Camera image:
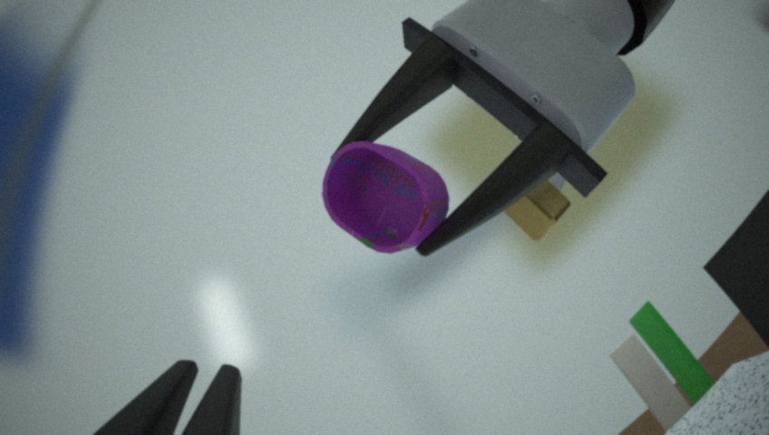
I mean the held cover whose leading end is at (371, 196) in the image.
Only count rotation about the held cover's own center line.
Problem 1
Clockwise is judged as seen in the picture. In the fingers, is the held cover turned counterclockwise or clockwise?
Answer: counterclockwise
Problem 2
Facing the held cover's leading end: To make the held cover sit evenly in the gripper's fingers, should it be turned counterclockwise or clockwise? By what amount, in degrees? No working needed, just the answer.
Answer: 13.0° clockwise
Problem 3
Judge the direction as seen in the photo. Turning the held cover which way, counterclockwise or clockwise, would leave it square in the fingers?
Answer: clockwise
